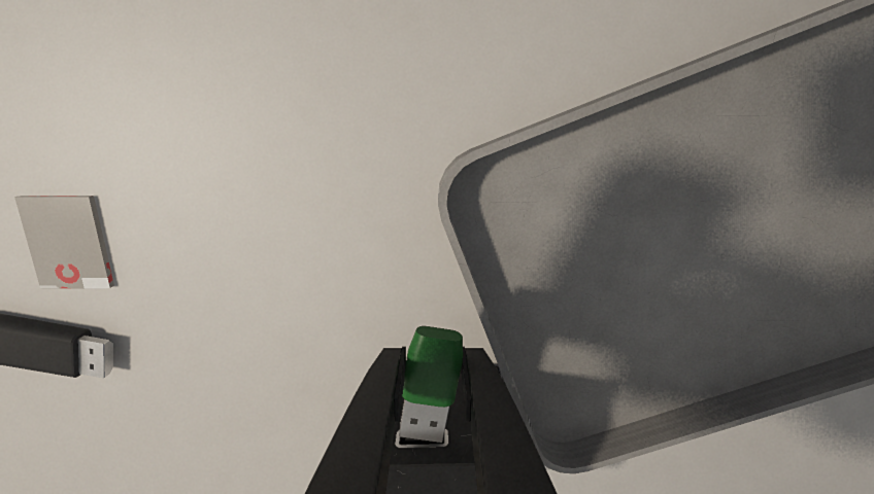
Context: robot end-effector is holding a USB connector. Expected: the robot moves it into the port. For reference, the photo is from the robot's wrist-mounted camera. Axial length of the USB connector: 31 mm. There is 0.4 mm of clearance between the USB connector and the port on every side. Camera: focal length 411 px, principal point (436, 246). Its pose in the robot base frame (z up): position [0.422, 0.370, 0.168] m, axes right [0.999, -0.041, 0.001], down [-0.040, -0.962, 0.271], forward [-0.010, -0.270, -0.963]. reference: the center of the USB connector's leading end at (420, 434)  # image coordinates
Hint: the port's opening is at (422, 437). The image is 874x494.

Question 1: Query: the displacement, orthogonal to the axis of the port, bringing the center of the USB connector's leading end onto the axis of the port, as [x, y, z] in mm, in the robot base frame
[0.2, 0.0, -1.5]

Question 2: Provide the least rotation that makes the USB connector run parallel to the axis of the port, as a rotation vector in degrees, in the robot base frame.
[0, 0, 11]

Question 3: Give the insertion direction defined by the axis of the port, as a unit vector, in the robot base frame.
[-0.01, -1.00, 0.00]

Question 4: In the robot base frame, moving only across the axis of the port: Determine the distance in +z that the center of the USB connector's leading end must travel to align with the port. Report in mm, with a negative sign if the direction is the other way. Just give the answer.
-1.5

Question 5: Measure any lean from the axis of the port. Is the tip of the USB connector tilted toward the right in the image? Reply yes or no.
no

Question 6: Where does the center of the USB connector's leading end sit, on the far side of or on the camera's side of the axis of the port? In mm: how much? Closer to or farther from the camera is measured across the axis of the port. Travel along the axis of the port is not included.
1.5 mm to the camera's side

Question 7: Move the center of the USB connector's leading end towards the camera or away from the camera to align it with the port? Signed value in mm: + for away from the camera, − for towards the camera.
1.5

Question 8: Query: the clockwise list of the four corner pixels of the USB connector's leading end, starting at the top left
(400, 425), (442, 431), (442, 443), (398, 437)

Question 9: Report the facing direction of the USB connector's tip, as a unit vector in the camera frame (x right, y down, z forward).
[-0.16, 0.95, 0.27]

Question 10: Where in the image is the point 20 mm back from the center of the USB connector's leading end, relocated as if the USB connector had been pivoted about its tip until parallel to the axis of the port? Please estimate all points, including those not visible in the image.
(418, 370)
